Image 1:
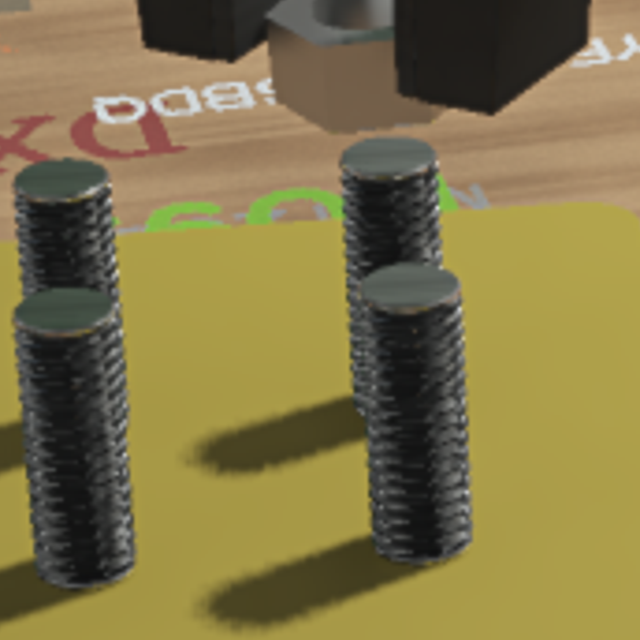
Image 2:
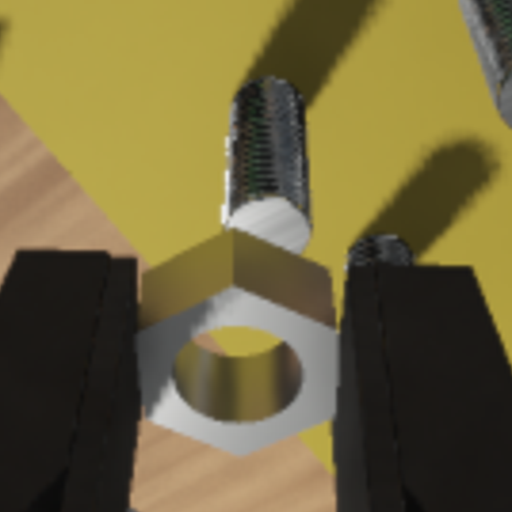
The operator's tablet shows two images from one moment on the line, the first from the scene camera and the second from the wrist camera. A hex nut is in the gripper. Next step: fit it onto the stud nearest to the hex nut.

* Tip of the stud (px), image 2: [267, 233]
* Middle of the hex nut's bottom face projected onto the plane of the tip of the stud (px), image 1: [389, 328]
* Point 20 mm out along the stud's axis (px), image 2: [267, 359]
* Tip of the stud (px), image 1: [409, 284]
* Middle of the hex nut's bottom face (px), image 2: [237, 310]
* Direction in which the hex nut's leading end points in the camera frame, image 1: [0.08, 0.86, 0.51]
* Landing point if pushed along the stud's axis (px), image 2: [242, 165]
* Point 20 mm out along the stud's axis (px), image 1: [399, 85]
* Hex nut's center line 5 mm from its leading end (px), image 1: [371, 41]
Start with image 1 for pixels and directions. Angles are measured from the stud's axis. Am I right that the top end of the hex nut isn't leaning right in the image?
Yes
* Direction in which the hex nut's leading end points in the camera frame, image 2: [0.06, -0.53, 0.85]
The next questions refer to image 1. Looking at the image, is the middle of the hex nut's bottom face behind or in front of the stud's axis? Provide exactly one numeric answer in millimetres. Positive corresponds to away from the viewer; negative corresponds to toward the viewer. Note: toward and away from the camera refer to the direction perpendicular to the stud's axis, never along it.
-9
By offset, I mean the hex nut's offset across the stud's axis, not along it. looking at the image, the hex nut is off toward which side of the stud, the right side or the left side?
the left side
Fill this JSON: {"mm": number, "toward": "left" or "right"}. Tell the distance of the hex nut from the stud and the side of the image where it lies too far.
{"mm": 2, "toward": "left"}
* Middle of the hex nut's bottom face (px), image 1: [377, 93]
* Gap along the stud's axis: 23 mm
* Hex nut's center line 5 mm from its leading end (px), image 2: [237, 348]
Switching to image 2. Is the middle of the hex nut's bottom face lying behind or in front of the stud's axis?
In front
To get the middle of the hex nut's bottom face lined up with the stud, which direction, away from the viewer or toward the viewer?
Away
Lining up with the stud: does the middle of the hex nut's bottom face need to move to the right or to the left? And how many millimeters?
Right, 3 mm
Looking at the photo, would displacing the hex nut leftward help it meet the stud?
No
